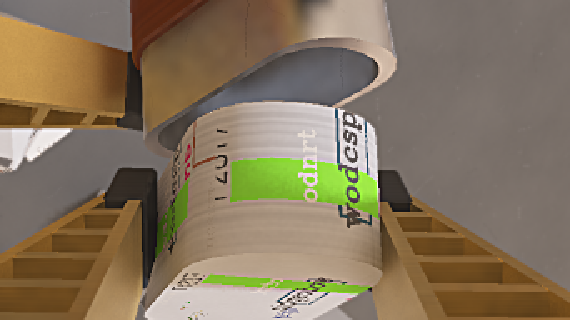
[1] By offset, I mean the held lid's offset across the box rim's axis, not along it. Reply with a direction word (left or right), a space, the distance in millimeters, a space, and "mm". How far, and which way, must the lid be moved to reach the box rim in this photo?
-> right 2.9 mm
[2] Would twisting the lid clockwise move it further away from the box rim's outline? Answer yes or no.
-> No
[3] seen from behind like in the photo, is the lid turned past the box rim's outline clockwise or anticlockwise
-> anticlockwise
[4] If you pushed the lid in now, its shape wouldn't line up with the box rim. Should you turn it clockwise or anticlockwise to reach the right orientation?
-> Turn it clockwise.
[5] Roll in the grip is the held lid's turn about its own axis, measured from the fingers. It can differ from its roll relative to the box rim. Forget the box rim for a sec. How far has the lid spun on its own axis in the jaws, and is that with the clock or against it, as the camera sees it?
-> 16 degrees with the clock
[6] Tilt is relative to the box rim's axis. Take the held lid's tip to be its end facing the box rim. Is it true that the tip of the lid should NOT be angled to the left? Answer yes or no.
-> no
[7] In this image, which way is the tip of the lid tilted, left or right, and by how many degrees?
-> Right, 6 degrees
